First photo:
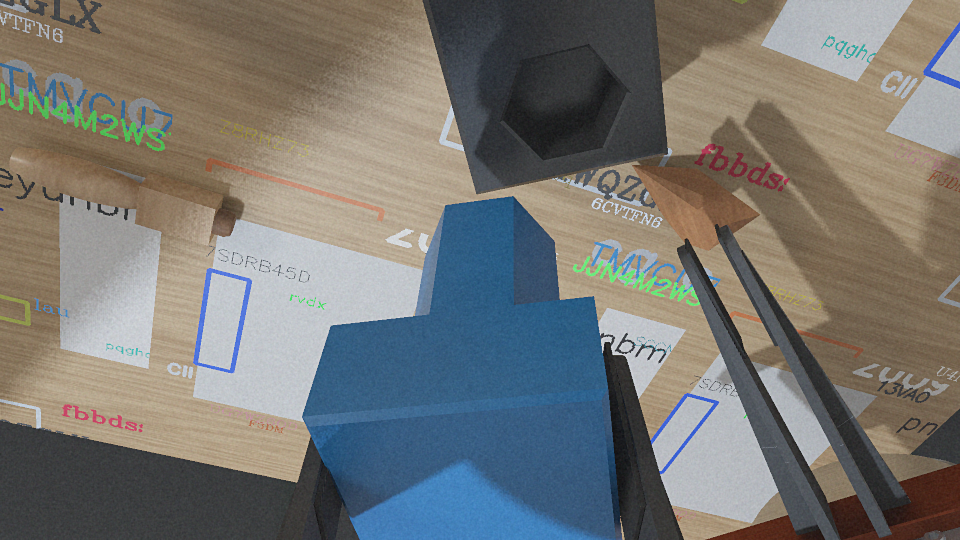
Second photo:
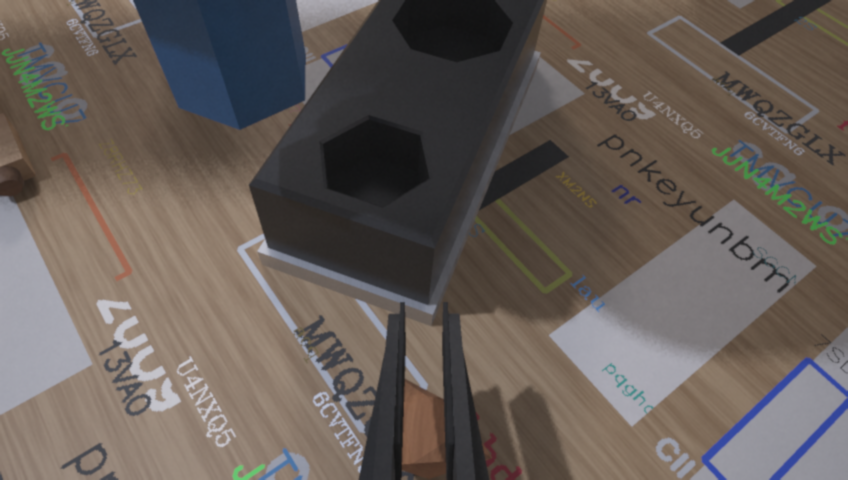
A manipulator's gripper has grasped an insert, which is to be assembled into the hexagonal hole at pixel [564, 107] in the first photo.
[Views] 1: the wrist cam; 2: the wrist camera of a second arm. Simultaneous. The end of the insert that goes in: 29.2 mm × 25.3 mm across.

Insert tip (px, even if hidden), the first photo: [489, 246]
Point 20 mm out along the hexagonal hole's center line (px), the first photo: [573, 144]
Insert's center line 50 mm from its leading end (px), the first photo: [481, 416]
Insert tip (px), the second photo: [246, 84]
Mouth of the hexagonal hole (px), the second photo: [375, 158]
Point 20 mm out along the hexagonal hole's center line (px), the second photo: [373, 101]
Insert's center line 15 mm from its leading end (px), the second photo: [228, 23]
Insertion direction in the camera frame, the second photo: [-0.05, 0.55, 0.83]
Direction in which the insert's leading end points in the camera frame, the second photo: [-0.01, 0.57, 0.82]
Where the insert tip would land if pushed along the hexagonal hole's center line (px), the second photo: [269, 174]
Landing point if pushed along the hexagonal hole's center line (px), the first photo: [487, 181]
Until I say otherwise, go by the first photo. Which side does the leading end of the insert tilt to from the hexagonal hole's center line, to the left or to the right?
Right
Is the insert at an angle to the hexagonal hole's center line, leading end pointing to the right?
Yes
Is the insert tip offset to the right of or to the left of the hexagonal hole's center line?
Left
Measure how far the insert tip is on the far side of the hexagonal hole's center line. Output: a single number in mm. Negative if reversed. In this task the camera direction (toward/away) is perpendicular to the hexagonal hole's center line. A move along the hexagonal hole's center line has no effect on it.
+17.3
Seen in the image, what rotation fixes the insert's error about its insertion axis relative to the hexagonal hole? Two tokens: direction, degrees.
anticlockwise 4
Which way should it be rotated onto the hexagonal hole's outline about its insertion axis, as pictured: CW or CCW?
CCW
